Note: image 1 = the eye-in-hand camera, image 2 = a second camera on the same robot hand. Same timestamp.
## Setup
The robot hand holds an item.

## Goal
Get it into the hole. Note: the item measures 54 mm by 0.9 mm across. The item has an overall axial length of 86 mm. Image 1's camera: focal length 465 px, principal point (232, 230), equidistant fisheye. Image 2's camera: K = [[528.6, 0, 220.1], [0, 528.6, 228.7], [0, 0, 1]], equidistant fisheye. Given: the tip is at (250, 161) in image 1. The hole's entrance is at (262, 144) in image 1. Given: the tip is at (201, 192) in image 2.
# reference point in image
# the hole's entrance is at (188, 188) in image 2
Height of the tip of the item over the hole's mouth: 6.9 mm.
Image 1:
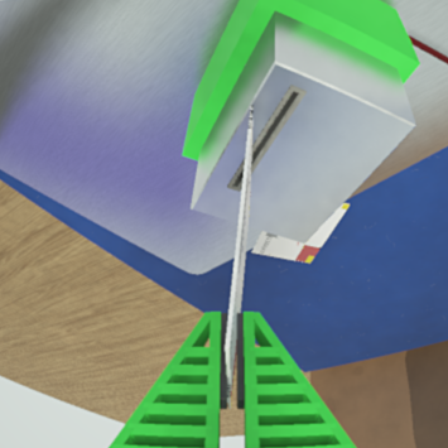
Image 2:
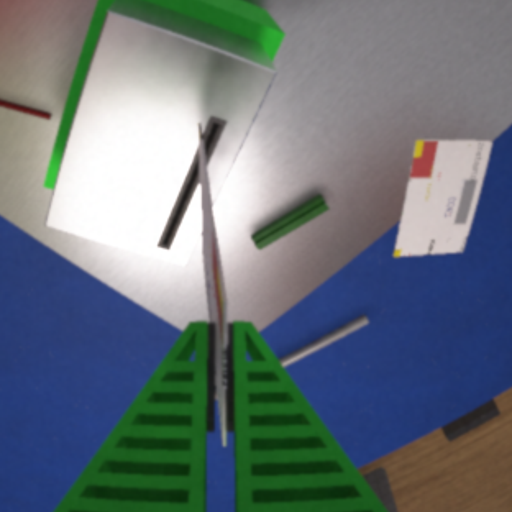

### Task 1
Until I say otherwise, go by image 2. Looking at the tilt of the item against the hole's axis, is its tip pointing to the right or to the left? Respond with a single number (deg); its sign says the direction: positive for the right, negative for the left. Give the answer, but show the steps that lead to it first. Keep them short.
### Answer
Tip at (201, 192)
50 mm back along its center line: (212, 284)
If it were straight, that would be at (208, 283)
The difference has a component of 3.8 px to the right
At about 3.59 px/mm, that's 3.8 / 3.59 = 1.1 mm
Its rear end leans asin(1.1 / 50) = 1° that way, so its tip points to the left
Answer: -1

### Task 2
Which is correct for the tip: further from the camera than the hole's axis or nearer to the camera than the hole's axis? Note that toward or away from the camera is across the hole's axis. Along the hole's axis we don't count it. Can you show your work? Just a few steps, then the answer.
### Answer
Image 2: tip at (201, 192), hole at (188, 188)
Image 1: tip at (250, 161), hole at (262, 144)
Let g be the gap along the axis, d the offset away from image 2's camera, and s the offset to the right in image 2
s ≈ 4.5 mm
In image 2 it looks 1.3 mm out along the axis: 0.5 g + 0.87 d - 0.02 s = 1.3
In image 1 it looks 6.5 mm out along the axis: 0.68 g - 0.73 d = 6.5
Solving: g = 7.0 mm, d = -2.4 mm
Answer: Nearer

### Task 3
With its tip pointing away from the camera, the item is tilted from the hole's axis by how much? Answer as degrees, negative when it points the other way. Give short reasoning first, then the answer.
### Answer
If it were straight, the item would be seen about 31° from end-on
It's seen about 31° from end-on
Its rear end leans 31 - 31 = 0°
Answer: 0

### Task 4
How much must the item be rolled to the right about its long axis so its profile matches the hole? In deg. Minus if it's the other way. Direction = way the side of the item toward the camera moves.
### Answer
23

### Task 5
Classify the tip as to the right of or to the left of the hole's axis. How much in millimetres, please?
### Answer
Right, 4.5 mm
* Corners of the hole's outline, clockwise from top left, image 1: (293, 92), (298, 95), (237, 187), (232, 186)
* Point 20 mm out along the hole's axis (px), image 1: (261, 183)
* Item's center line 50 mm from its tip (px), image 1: (239, 274)
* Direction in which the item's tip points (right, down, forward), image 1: [0.09, -0.80, 0.60]
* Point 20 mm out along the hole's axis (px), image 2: (189, 218)
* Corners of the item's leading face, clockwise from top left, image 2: (198, 126), (200, 126), (204, 249), (201, 249)
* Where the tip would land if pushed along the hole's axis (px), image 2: (200, 182)
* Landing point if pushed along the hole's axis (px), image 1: (251, 148)
